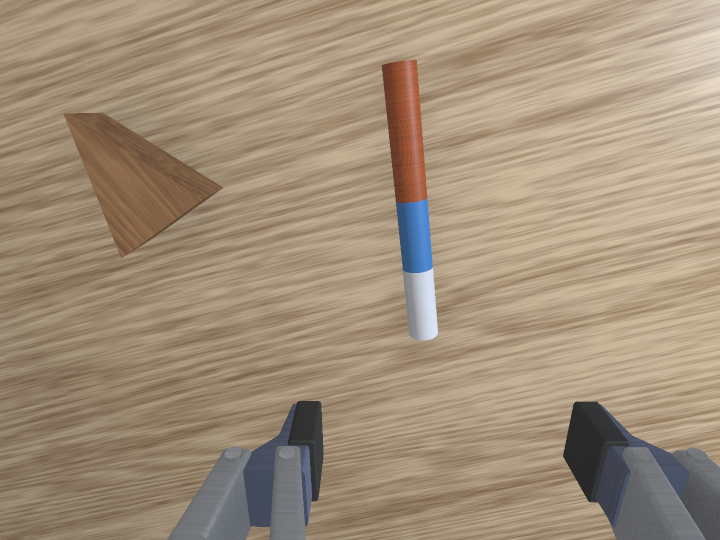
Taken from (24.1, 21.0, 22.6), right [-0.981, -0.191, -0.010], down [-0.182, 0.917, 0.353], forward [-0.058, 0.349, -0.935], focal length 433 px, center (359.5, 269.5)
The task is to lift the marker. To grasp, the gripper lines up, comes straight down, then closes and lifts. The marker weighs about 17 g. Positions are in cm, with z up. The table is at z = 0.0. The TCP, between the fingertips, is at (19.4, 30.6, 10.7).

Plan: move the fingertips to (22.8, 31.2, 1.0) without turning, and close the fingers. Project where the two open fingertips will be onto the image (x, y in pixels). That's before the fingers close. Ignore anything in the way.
(275, 304) and (426, 304)

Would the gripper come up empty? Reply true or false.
true
